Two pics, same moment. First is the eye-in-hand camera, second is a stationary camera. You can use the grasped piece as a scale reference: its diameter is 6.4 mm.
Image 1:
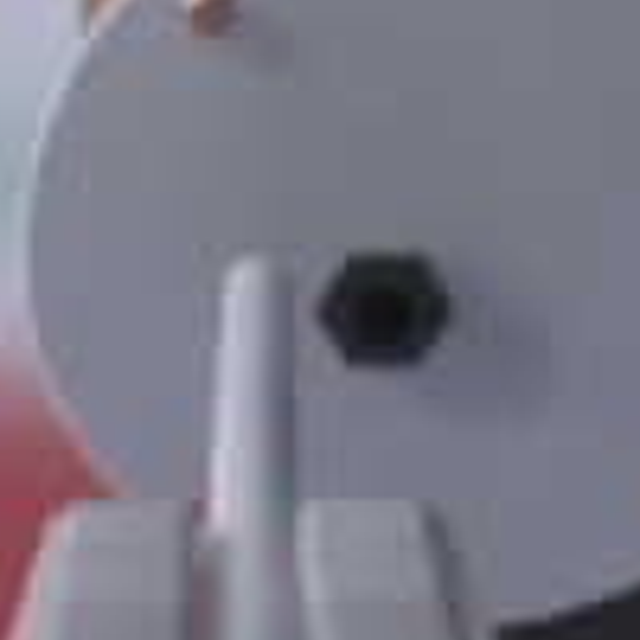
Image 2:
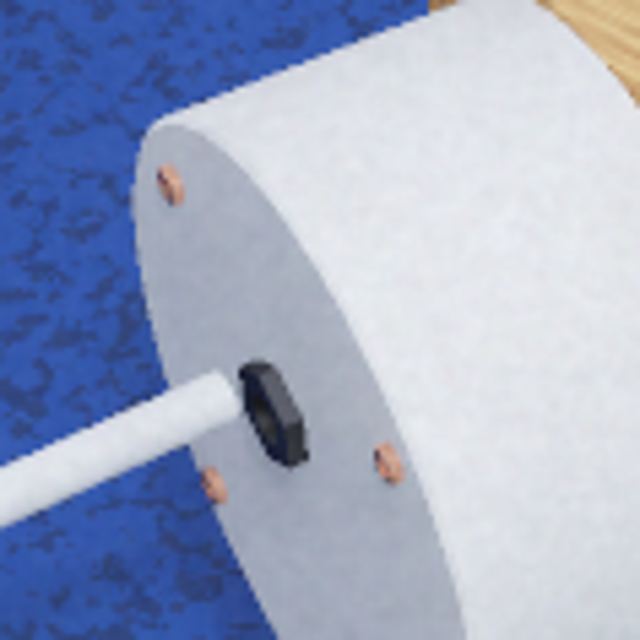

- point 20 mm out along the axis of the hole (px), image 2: [116, 478]
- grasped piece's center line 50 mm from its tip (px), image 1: [252, 573]
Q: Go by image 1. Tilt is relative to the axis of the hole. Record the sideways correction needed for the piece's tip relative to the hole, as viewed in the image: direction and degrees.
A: Right, 3°
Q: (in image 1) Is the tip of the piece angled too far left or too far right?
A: Too far left
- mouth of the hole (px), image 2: [264, 417]
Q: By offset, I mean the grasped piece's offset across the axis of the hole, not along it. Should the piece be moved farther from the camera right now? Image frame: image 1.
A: Yes
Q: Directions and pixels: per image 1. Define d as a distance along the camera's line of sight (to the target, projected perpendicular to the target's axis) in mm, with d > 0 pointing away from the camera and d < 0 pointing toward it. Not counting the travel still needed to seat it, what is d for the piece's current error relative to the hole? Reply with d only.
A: -6
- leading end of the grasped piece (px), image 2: [227, 395]
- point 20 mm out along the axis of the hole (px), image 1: [389, 407]
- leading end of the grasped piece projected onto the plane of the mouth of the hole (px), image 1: [263, 260]
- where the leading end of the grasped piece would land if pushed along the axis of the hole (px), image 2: [277, 374]
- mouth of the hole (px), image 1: [384, 316]
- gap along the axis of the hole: 7 mm
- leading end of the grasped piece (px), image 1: [259, 287]
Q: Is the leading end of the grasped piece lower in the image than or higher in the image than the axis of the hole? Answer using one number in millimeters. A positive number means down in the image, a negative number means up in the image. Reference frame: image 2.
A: -4
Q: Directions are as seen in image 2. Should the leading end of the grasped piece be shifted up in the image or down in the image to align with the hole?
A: down
